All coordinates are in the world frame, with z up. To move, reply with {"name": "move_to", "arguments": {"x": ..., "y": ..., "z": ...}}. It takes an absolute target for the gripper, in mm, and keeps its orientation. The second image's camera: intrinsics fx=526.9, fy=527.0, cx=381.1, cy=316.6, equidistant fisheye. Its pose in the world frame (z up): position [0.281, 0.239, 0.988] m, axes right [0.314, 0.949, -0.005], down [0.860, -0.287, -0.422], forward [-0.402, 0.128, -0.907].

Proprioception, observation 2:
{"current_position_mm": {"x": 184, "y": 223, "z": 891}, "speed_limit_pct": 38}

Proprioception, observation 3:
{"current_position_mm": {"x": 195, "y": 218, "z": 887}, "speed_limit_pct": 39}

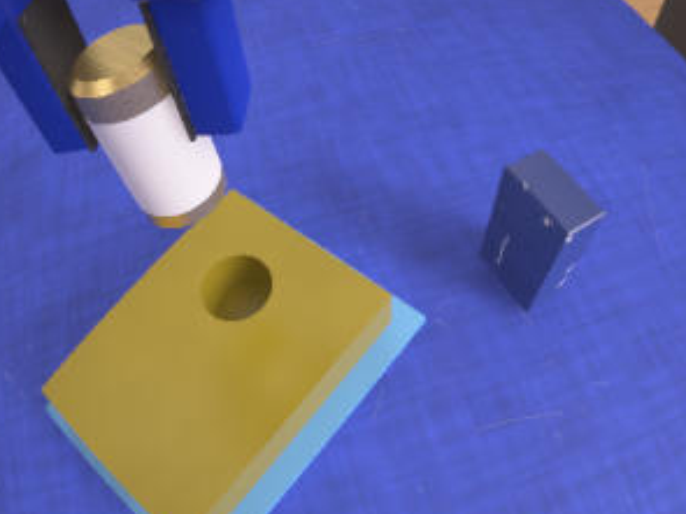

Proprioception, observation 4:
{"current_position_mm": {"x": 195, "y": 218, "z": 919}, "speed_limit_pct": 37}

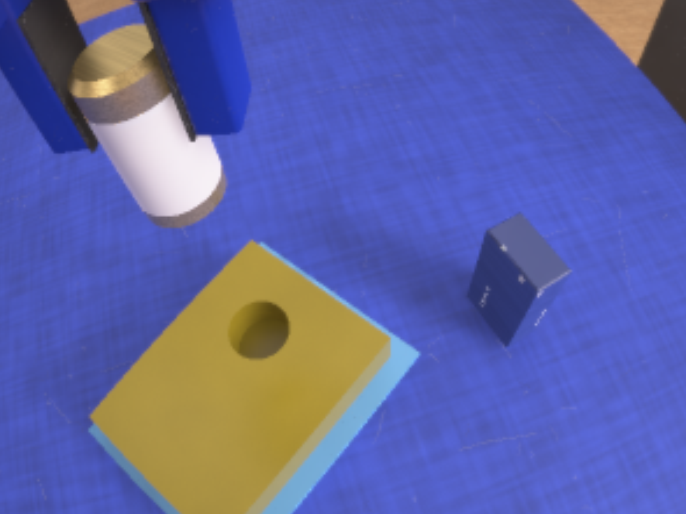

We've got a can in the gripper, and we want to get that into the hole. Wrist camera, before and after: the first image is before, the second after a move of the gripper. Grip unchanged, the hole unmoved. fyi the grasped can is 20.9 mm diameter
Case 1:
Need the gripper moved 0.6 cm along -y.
{"name": "move_to", "arguments": {"x": 195, "y": 212, "z": 919}}
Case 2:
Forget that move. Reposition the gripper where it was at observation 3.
{"name": "move_to", "arguments": {"x": 195, "y": 218, "z": 887}}
